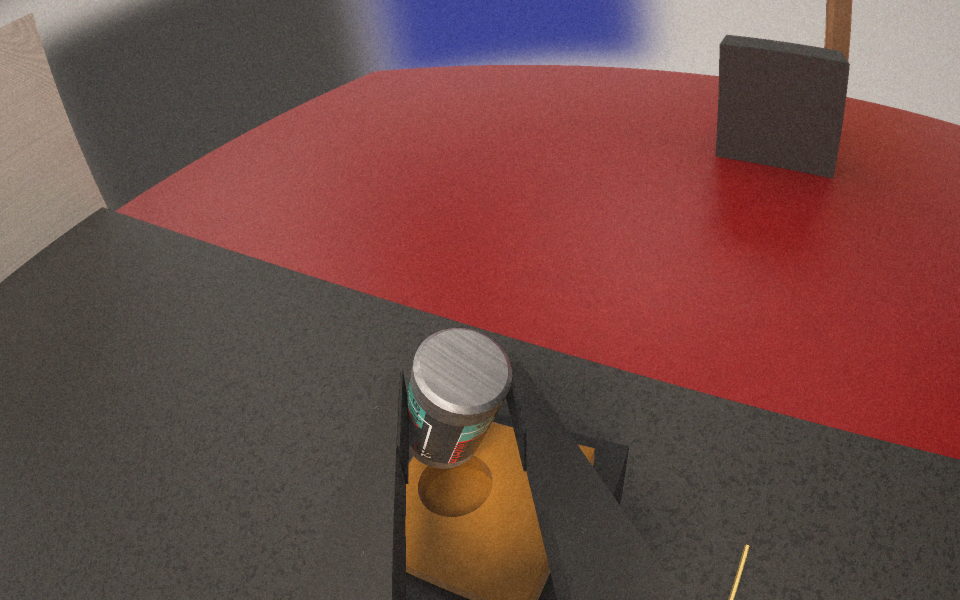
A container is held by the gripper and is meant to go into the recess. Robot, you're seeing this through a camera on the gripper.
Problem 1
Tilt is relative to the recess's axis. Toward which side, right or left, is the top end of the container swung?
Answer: right

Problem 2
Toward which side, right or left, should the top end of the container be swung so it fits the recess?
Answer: left

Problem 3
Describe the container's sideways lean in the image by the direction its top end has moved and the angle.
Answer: Right, 15°

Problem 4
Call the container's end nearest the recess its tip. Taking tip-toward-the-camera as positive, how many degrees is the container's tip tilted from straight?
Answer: -19 degrees

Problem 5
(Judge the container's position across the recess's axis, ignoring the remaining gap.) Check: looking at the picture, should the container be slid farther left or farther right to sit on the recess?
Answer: Farther left

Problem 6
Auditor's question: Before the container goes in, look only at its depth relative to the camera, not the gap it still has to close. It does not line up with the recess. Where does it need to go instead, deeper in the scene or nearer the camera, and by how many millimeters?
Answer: Nearer the camera, 3 mm
